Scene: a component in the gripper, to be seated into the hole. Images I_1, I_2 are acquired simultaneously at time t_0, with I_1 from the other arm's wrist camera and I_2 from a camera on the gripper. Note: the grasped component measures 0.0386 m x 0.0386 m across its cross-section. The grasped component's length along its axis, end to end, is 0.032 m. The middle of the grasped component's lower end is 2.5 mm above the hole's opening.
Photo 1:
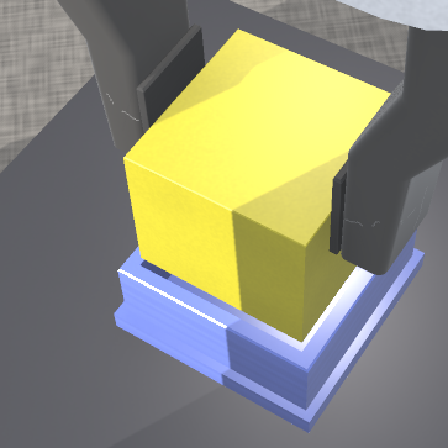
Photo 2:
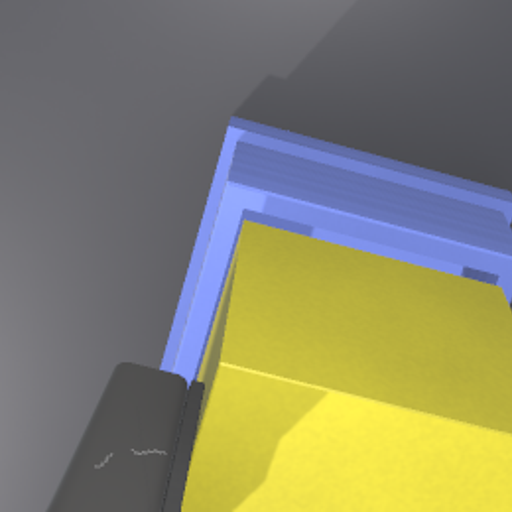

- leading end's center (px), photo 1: (270, 233)
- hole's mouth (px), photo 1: (270, 240)
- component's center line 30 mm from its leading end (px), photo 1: (269, 136)
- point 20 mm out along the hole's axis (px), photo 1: (269, 179)
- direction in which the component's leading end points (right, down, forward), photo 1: [0.07, 0.54, 0.84]
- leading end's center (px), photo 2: (335, 365)
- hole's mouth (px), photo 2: (334, 354)
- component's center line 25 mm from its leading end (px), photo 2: (342, 500)
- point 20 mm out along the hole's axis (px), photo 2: (339, 453)
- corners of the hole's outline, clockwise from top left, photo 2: (243, 208), (499, 275), (417, 487), (178, 429)
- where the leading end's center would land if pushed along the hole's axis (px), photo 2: (335, 355)
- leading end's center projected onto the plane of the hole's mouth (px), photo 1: (270, 240)

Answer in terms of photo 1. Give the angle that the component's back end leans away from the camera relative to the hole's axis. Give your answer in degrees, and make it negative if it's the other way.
0
